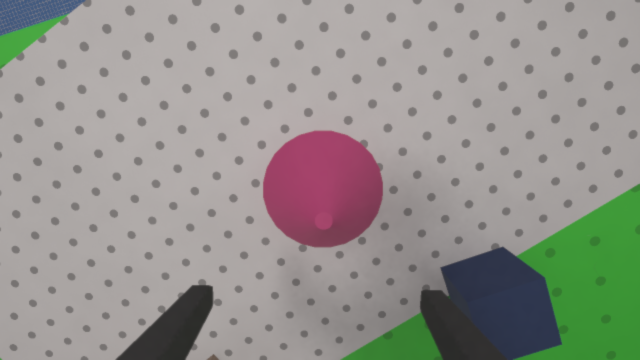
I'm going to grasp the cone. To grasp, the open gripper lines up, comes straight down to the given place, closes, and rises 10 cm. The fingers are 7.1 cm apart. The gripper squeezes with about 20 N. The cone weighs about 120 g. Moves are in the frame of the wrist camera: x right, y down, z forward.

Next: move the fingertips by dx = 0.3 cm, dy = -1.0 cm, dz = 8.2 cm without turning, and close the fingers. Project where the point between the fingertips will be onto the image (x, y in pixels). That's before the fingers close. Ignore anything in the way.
(322, 232)

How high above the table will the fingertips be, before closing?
4.4 cm

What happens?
It slips out as the fingers close.
